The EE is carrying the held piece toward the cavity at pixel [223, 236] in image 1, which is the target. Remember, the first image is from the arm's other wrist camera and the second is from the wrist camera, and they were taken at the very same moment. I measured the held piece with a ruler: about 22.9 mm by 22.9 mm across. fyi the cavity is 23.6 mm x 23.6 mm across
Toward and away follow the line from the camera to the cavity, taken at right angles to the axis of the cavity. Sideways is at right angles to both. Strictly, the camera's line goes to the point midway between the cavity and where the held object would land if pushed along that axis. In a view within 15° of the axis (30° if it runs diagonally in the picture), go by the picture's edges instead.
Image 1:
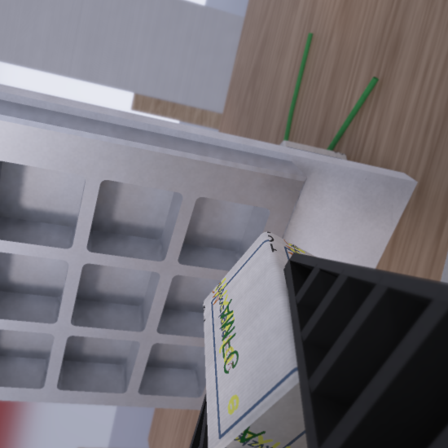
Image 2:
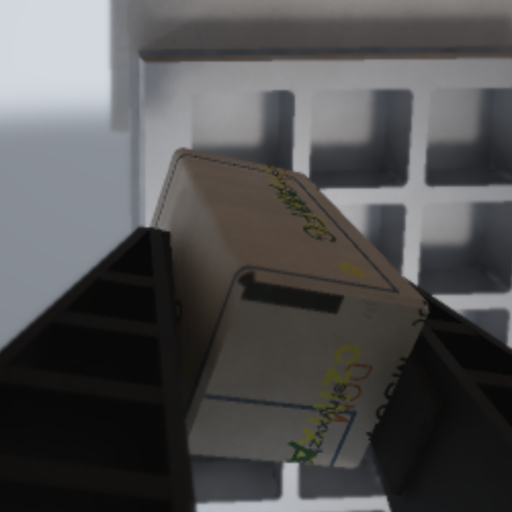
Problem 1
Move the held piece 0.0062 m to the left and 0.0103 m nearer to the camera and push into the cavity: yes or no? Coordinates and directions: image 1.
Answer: No. That move goes the wrong way. Tilt the held piece's back end 10° to the right, pivoting on its leading end. Turn it 16° anticlockwise, as seen from its back end. Move the held piece 0.0062 m to the left and 0.0103 m further from the camera. Then push it straight in.
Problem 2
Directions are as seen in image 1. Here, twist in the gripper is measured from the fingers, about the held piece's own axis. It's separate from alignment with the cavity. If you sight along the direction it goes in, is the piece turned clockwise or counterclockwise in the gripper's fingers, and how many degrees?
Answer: Clockwise, 6 degrees
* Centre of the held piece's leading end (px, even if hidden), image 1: [276, 289]
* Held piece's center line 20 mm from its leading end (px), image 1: [296, 373]
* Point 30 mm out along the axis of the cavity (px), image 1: [251, 302]
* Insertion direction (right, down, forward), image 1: [-0.17, -0.39, 0.91]
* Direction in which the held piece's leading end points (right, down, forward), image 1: [-0.01, -0.47, 0.88]
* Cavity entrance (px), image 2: [242, 141]
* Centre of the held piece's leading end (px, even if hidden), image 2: [220, 223]
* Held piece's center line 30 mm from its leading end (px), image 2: [300, 369]
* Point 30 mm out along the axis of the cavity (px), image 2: [277, 188]
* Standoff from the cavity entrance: 0.0405 m
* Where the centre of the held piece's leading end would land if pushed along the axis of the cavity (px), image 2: [190, 149]
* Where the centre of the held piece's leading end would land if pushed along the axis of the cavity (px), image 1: [230, 201]
